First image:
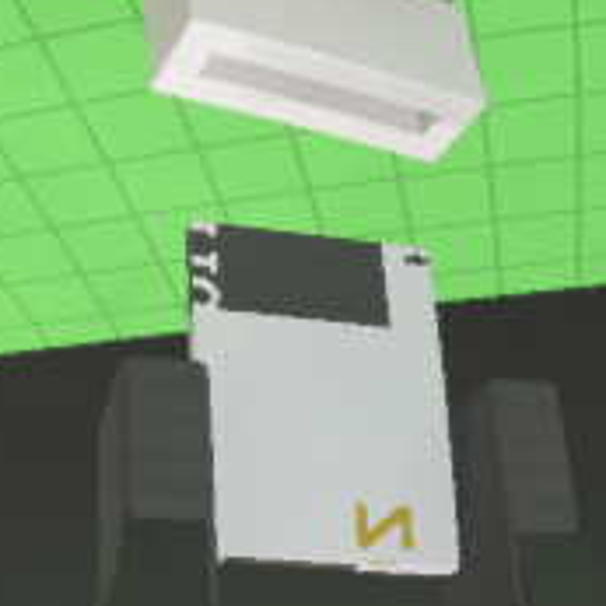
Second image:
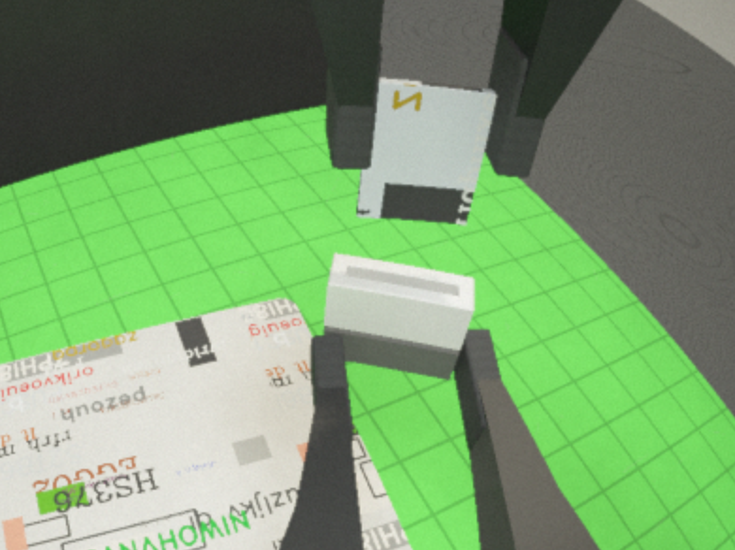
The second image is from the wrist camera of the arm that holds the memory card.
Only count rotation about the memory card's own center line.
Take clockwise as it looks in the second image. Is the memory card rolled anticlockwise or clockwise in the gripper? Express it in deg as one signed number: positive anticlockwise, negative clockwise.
-2.9
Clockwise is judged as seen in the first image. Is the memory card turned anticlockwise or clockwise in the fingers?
clockwise
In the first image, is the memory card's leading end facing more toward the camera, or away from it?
away
